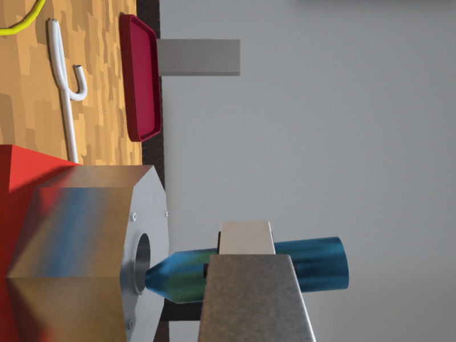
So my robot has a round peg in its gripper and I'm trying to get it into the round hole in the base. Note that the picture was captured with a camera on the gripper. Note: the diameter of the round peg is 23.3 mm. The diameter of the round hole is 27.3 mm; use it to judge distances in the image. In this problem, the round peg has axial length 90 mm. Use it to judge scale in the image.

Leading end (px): (148, 279)
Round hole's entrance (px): (143, 261)
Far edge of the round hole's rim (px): (150, 262)
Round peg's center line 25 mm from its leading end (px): (200, 274)
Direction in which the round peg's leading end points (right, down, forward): [-0.99, 0.10, 0.04]
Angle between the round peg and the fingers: 90°
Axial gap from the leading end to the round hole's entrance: 3.1 mm
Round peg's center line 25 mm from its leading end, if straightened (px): (201, 279)
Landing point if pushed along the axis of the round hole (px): (141, 279)
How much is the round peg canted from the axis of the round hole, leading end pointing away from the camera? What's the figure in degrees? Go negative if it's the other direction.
5
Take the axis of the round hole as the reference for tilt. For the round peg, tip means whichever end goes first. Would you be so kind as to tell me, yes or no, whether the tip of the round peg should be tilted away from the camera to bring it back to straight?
No
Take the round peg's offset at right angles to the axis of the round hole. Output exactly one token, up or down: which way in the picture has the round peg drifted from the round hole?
down
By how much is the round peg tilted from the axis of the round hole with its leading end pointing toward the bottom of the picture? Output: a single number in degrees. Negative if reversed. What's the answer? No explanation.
4
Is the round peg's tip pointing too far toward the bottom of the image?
Yes
